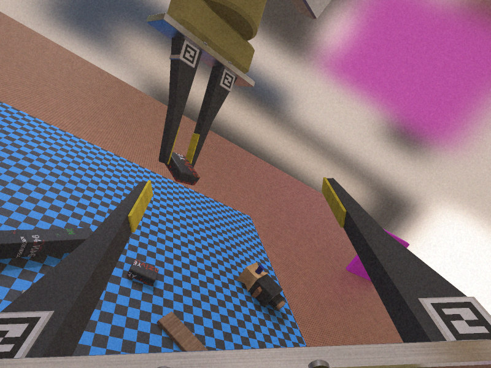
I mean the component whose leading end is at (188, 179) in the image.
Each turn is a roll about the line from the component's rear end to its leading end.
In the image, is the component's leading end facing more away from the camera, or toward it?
Toward
